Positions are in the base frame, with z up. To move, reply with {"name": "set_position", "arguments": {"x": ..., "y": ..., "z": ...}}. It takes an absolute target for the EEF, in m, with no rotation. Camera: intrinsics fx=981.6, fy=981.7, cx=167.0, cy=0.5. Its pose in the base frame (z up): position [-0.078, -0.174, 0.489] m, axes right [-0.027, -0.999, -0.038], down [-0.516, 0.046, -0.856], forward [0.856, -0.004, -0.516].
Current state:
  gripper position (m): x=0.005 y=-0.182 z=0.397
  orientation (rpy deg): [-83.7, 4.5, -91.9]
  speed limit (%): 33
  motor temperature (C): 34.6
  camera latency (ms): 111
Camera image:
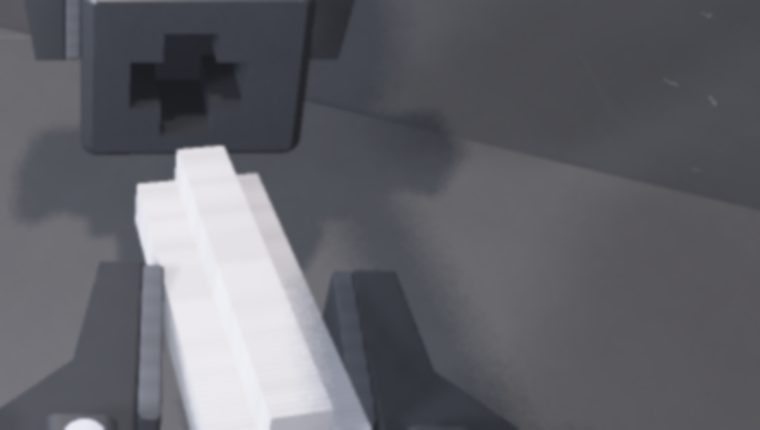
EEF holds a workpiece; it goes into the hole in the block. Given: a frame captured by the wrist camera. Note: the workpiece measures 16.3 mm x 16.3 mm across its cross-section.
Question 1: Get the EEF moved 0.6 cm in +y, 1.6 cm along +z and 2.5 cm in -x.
{"name": "set_position", "arguments": {"x": -0.020, "y": -0.176, "z": 0.413}}

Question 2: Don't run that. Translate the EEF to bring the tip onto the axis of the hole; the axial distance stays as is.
{"name": "set_position", "arguments": {"x": 0.005, "y": -0.184, "z": 0.398}}
